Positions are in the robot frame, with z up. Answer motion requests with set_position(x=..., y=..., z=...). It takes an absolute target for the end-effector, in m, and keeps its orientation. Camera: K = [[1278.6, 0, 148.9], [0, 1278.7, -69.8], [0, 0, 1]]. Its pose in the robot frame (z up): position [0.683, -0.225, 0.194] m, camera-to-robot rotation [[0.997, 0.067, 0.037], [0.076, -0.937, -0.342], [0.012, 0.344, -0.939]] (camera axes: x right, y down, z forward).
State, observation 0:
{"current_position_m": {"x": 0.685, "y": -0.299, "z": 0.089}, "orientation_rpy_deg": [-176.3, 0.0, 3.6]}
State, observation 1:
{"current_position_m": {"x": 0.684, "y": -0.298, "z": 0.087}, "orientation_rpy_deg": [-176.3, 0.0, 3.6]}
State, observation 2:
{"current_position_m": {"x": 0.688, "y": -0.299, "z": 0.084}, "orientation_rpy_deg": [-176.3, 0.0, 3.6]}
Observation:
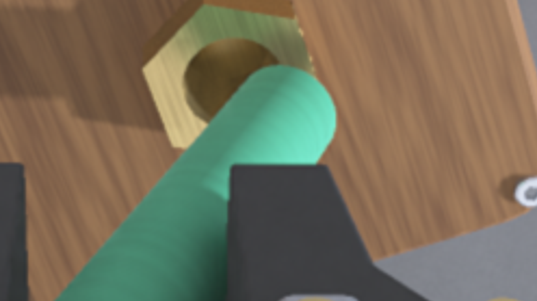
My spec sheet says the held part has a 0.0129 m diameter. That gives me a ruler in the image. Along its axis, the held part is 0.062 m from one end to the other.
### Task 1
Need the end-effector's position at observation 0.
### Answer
{"x": 0.685, "y": -0.299, "z": 0.089}
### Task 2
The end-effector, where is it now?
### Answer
{"x": 0.688, "y": -0.299, "z": 0.084}
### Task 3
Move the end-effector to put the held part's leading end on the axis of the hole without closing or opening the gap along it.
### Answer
set_position(x=0.682, y=-0.299, z=0.084)
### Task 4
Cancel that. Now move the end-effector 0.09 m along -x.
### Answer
set_position(x=0.598, y=-0.299, z=0.084)
